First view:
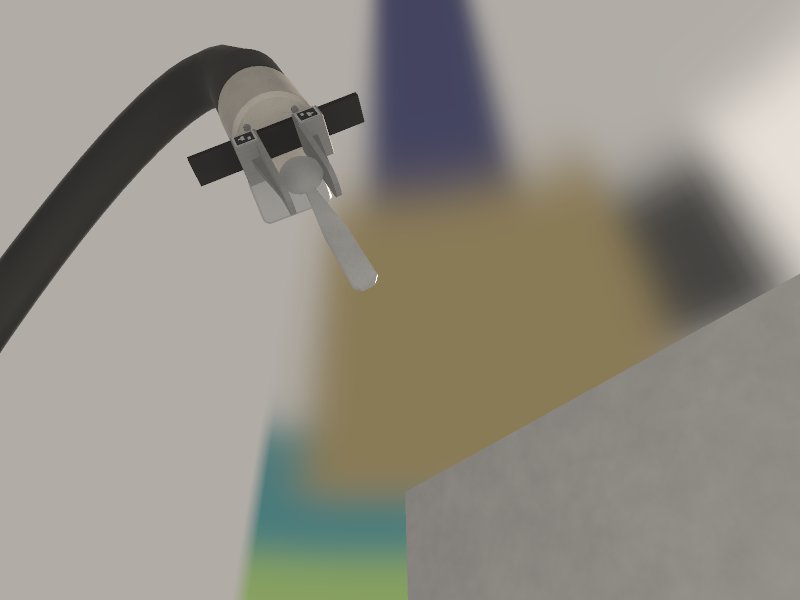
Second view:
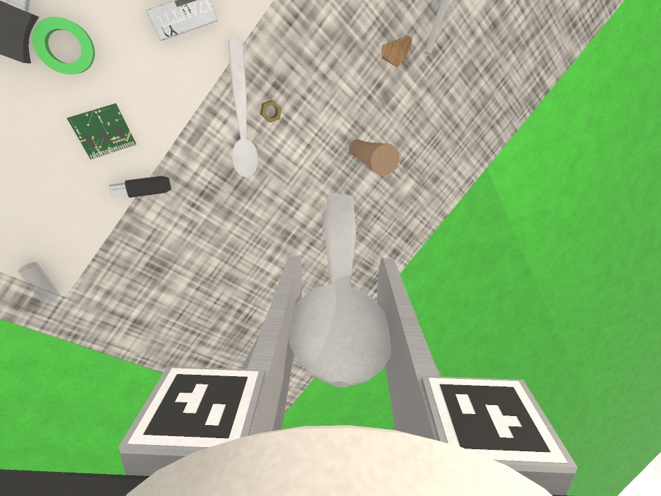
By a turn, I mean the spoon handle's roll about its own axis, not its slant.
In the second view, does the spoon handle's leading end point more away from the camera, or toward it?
away
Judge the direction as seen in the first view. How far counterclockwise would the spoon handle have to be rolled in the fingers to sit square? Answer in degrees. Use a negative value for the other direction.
-4.6
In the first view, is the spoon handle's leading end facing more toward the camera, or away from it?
toward
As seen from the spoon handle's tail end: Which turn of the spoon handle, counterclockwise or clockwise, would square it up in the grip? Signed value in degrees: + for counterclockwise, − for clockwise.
4.6
